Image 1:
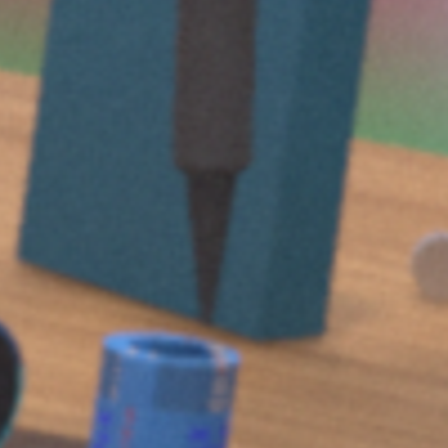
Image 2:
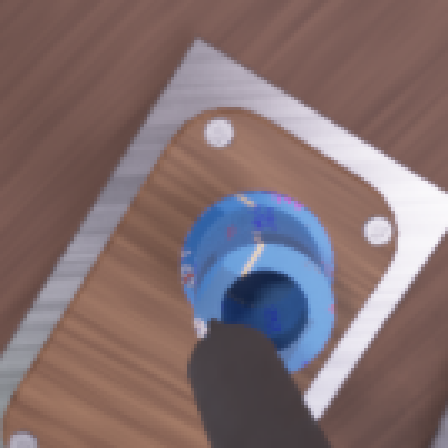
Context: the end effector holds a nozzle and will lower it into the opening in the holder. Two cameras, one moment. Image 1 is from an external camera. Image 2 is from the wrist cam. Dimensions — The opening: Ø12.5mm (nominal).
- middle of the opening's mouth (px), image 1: [172, 349]
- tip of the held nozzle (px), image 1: [206, 325]
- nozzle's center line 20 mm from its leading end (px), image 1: [211, 184]
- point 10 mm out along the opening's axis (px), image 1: [181, 280]
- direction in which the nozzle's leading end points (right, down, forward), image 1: [-0.03, 1.00, -0.03]
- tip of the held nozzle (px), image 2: [213, 322]
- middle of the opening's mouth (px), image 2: [264, 312]
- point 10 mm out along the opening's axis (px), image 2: [267, 334]
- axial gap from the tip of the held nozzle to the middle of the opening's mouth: 5 mm
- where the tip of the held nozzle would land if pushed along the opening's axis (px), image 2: [213, 311]
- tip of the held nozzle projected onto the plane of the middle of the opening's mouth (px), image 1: [201, 361]
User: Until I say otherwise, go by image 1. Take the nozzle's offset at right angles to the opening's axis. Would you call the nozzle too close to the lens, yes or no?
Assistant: Yes
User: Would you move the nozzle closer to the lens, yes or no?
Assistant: No
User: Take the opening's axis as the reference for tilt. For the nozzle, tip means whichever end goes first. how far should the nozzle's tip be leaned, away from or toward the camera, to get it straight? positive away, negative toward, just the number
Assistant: +2°
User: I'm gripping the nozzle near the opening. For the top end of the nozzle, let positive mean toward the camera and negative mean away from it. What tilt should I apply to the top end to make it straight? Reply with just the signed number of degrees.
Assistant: 2
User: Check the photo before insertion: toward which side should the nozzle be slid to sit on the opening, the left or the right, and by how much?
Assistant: The left, 4 mm
